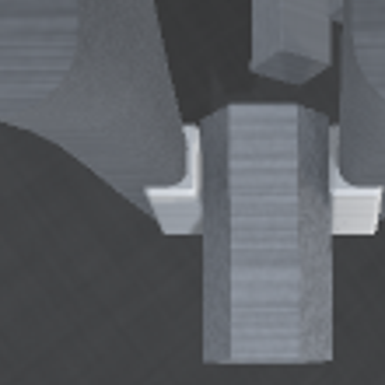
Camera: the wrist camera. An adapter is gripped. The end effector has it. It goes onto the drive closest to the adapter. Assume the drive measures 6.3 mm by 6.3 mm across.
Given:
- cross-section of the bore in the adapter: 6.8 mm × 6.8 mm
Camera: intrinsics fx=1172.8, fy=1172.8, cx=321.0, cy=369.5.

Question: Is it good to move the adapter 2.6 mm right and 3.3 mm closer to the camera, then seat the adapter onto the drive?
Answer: Not yet. Swing the adapter's rear end 8° closer to the camera, pivoting on its leading end. Roll it 34° clockwise, as seen from its rear end. Then make that move, and push it straight on.
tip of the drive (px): [290, 68]
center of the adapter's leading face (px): [265, 116]
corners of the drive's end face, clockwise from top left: [249, 71], [281, 49], [332, 64], [299, 85]
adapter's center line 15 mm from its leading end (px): [267, 255]
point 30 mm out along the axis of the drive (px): [289, 345]
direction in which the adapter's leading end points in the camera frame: [-0.01, -1.00, 0.04]
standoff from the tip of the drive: 4.1 mm
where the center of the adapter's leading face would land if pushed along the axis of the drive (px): [265, 80]
